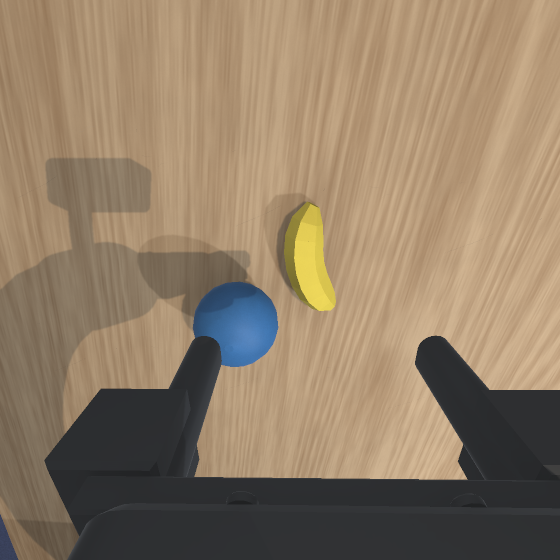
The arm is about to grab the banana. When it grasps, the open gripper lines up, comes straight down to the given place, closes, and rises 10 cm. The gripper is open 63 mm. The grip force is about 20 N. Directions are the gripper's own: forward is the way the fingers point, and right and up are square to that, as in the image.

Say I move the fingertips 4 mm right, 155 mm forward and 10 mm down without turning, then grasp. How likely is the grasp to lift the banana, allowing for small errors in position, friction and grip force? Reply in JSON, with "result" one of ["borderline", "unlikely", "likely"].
{"result": "likely"}
